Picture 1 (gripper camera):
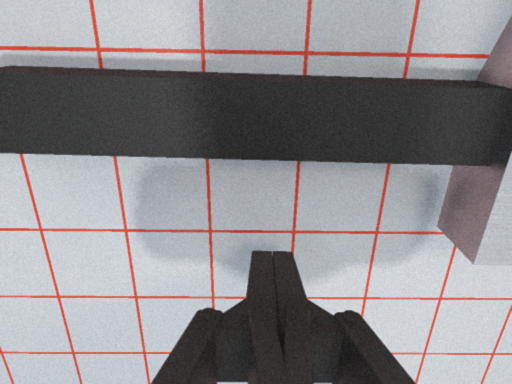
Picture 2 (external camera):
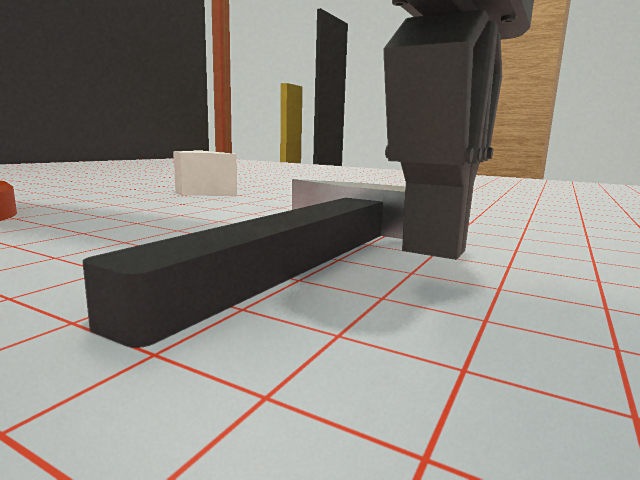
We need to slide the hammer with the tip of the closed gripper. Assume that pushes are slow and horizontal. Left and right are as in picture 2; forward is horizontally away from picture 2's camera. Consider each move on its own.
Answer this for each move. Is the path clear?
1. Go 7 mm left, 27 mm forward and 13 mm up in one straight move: Yes
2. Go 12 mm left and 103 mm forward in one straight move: No
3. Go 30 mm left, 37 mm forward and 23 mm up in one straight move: Yes
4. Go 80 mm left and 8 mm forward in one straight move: No
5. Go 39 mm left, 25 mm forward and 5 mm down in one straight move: No
